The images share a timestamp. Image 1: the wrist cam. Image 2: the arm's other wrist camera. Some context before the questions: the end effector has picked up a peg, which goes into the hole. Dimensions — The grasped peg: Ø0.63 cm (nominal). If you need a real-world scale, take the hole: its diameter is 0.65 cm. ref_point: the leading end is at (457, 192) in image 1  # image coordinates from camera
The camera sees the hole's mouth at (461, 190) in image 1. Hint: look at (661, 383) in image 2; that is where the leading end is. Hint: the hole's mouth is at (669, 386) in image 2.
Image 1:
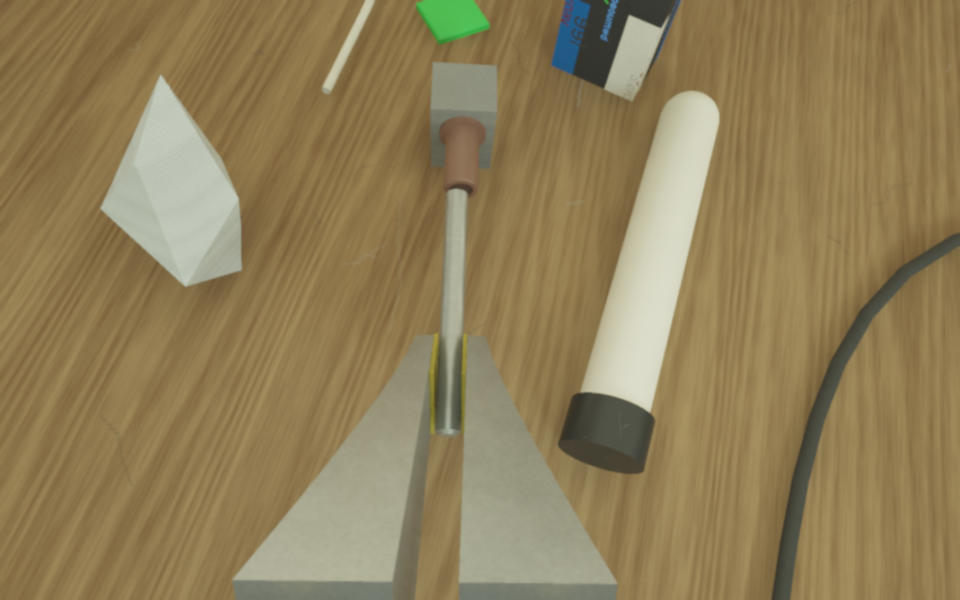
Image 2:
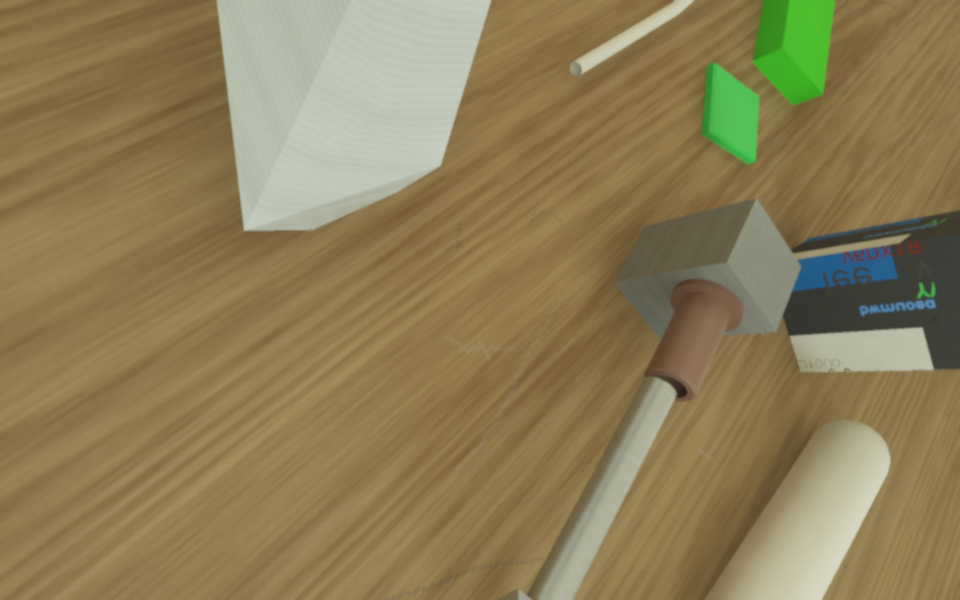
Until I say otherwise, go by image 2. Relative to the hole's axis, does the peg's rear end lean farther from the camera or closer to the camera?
Farther

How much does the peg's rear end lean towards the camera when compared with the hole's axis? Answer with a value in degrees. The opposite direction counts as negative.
-2

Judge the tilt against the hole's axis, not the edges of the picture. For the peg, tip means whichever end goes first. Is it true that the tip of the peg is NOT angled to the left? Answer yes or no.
yes

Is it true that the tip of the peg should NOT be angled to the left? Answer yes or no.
no

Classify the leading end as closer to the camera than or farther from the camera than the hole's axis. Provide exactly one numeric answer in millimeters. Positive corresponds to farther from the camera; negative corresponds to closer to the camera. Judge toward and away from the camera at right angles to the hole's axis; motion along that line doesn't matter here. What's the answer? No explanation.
-0.2

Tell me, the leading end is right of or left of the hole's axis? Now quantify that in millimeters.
1.3 mm left

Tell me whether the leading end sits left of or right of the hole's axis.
Left
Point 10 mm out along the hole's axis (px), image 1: (460, 221)
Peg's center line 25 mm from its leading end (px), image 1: (453, 274)
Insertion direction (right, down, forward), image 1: [0.01, -0.91, 0.42]
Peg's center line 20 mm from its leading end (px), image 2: (611, 480)
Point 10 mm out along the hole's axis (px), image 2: (647, 433)
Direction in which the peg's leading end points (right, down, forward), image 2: [0.53, -0.73, 0.43]
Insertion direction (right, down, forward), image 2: [0.50, -0.73, 0.46]
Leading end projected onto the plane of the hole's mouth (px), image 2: (662, 382)
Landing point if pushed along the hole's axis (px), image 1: (457, 191)

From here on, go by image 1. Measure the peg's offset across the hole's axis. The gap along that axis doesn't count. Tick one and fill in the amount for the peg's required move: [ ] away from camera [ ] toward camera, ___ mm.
Toward camera, 0.8 mm

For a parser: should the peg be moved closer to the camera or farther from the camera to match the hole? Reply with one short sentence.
It should be moved closer to the camera.
